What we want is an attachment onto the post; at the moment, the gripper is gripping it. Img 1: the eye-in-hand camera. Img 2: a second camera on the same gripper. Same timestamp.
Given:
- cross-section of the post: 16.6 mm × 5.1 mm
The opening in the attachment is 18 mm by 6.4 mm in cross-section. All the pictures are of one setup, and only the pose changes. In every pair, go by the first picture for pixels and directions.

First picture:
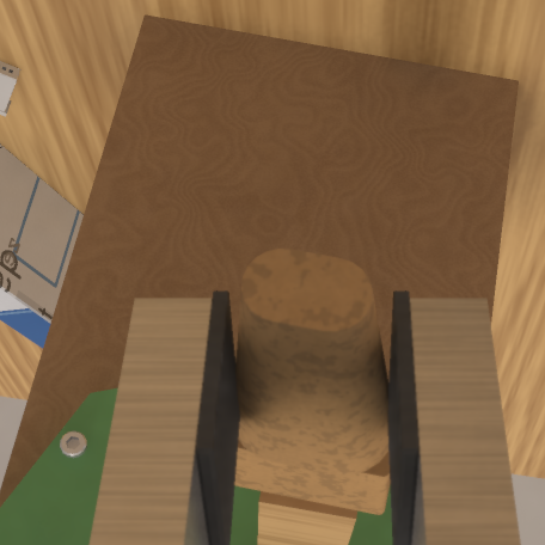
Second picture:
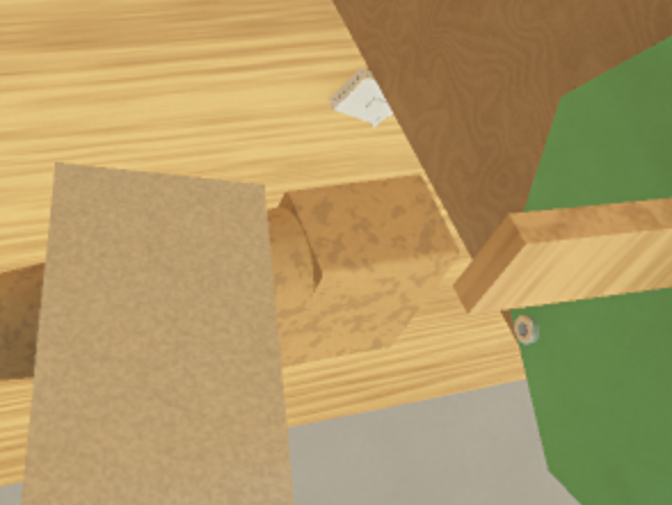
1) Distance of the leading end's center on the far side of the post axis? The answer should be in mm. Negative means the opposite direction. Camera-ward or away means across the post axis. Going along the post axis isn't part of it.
+1.7
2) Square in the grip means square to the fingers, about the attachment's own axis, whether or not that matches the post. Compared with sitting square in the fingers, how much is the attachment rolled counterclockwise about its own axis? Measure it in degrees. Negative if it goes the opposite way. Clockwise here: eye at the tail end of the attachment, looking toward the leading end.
-12
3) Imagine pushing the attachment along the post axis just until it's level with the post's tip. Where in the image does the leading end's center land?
(311, 486)
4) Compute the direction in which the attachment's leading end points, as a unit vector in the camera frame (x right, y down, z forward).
[0.00, 0.43, 0.90]
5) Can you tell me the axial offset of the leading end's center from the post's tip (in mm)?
12.6 mm

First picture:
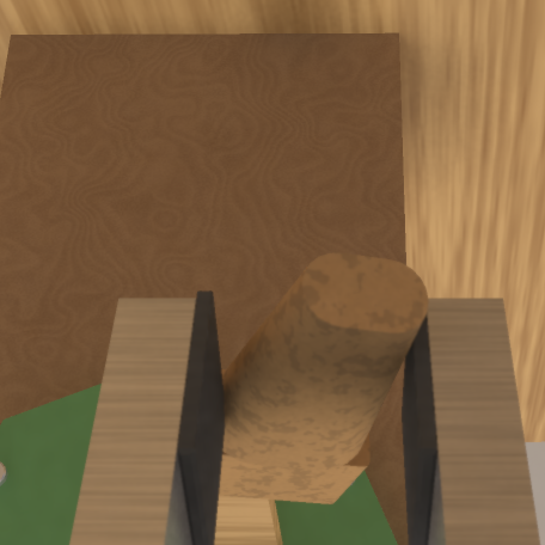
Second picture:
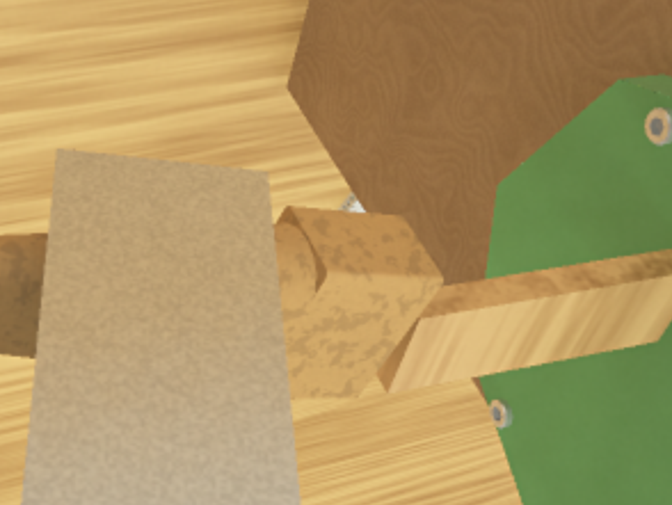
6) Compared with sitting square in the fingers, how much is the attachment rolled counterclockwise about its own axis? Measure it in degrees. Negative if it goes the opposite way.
0
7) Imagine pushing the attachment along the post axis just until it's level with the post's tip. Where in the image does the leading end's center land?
(262, 469)
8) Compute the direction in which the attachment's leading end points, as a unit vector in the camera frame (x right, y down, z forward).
[-0.26, 0.42, 0.87]
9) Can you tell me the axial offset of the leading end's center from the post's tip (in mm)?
4.5 mm

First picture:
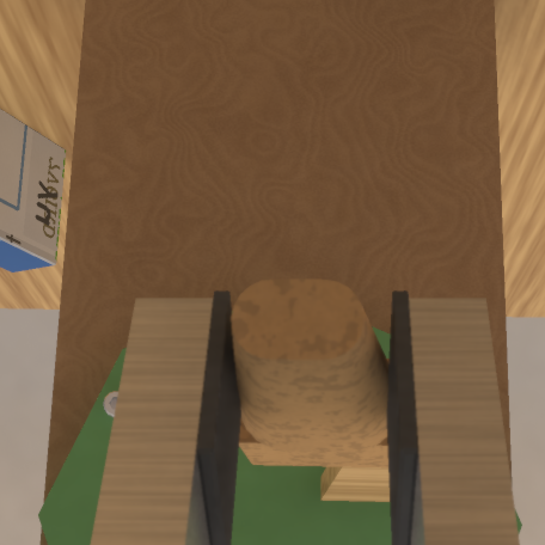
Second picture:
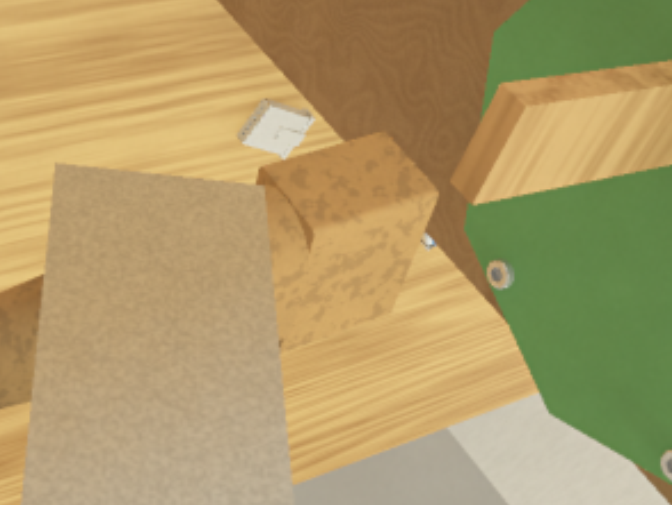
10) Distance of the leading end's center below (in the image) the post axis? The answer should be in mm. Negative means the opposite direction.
-0.9
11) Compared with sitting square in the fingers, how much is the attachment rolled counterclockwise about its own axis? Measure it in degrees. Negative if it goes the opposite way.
-2
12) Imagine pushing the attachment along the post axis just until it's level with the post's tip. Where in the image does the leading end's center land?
(321, 439)
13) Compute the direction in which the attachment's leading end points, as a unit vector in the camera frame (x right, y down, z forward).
[0.05, 0.29, 0.96]
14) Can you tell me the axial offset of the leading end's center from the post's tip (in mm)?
10.5 mm
